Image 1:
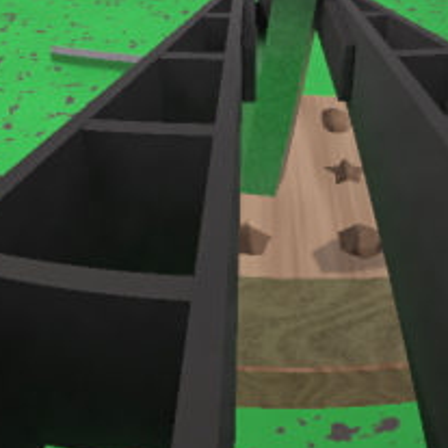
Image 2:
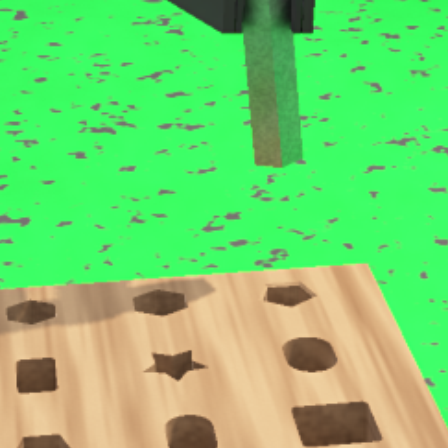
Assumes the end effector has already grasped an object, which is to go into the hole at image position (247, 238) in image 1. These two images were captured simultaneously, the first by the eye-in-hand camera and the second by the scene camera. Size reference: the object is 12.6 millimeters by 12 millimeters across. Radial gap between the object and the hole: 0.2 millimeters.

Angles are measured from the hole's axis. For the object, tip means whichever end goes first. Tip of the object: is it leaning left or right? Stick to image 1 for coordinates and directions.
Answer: Left.

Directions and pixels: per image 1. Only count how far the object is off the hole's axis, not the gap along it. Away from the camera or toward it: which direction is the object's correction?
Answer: Away from the camera.

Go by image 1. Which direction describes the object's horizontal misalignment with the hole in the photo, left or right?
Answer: Right
